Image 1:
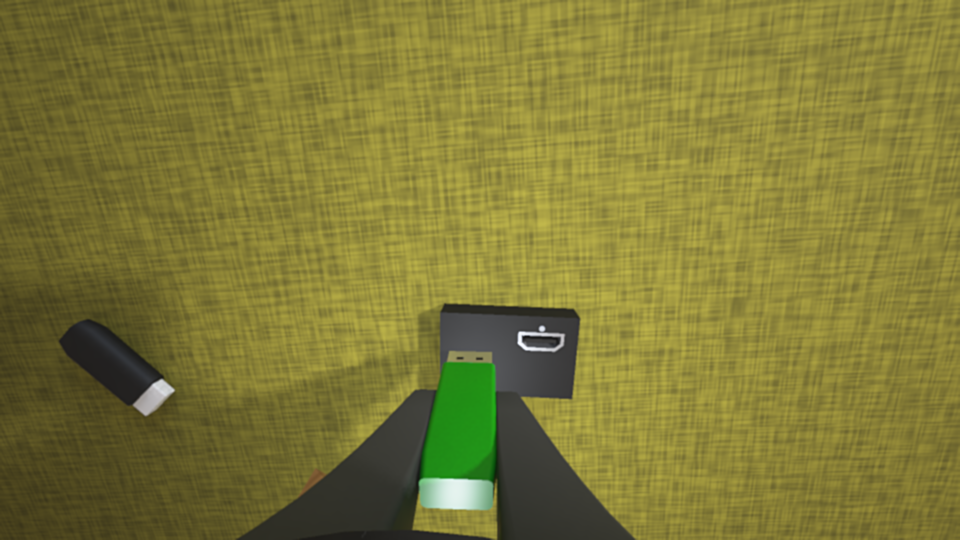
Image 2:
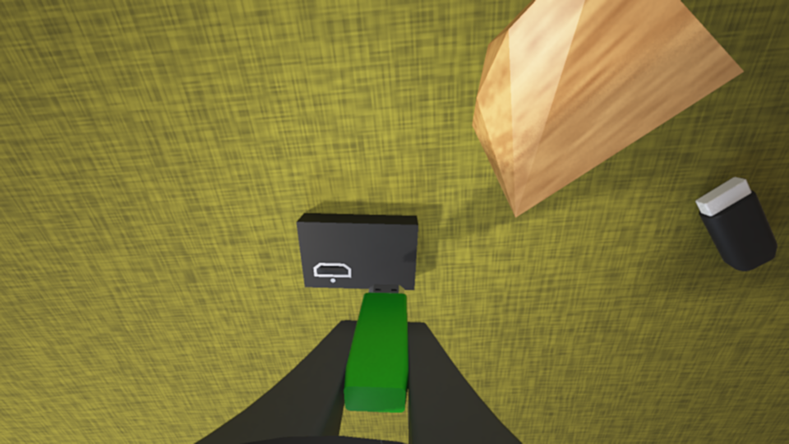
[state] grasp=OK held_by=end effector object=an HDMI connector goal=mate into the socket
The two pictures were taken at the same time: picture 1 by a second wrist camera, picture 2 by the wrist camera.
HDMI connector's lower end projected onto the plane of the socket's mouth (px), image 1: [473, 340]
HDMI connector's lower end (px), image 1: [470, 357]
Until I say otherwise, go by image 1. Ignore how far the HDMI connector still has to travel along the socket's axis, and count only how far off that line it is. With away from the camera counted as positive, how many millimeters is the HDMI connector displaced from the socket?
-2.2 mm
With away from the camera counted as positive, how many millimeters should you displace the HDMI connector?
2.2 mm
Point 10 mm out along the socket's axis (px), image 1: [544, 354]
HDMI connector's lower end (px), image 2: [386, 289]
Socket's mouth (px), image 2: [332, 270]
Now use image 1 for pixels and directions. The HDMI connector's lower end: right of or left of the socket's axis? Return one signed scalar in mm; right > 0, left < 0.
-24.8
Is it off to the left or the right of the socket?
left
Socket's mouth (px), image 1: [540, 341]
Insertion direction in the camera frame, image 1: [0.05, -0.23, 0.97]
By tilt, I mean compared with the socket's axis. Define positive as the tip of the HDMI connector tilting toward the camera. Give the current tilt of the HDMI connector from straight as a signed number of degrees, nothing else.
5.2
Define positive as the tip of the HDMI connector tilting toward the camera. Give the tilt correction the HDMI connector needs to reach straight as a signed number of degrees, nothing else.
-5.2
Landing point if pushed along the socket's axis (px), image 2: [387, 270]
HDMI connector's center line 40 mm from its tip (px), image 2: [377, 371]
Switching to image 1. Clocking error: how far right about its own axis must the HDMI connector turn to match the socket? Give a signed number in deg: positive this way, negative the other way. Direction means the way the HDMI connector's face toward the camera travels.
0.9
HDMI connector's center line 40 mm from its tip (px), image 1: [459, 459]
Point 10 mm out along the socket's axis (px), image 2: [327, 283]
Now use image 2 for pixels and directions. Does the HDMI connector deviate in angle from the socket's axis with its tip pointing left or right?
Right
